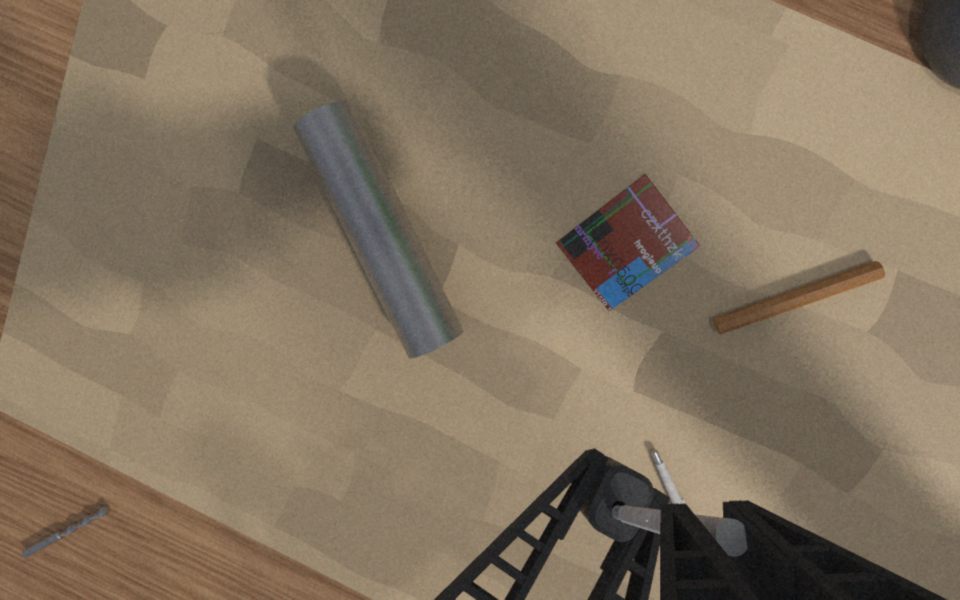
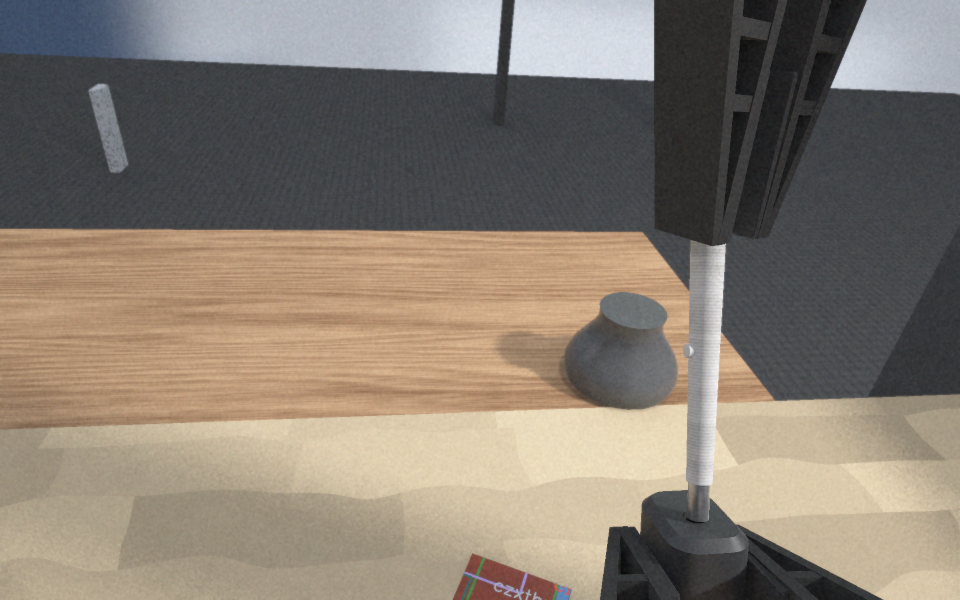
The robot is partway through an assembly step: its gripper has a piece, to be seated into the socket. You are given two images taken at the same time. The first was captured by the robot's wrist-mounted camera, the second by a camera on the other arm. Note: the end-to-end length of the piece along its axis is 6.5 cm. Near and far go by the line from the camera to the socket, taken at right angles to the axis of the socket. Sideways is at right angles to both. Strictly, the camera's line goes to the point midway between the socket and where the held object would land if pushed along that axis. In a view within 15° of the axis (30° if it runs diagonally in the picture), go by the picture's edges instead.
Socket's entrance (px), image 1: (619, 508)
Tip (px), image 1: (617, 512)
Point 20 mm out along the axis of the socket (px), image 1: (636, 523)
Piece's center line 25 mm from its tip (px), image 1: (650, 519)
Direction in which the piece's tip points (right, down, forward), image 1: [-0.11, 0.26, 0.96]
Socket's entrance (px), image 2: (694, 517)
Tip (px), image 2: (697, 518)
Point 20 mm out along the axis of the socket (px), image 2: (702, 415)
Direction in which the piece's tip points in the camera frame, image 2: [-0.03, 1.00, 0.02]
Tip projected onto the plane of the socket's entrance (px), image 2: (697, 520)
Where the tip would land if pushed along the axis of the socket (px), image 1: (617, 512)
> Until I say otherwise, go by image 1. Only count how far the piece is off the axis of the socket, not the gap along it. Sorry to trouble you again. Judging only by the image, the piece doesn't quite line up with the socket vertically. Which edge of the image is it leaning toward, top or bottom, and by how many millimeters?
Bottom, 1.1 mm
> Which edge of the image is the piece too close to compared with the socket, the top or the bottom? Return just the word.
bottom
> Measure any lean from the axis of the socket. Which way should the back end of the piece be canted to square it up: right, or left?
It should be canted left.
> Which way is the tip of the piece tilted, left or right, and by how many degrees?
Left, 6.5 degrees
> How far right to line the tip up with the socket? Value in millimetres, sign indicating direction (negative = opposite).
0.5
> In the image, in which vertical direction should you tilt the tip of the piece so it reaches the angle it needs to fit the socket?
Up
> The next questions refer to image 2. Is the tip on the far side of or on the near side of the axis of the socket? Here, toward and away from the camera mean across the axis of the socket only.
Near side
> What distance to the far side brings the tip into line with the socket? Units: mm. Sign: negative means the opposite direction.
1.0
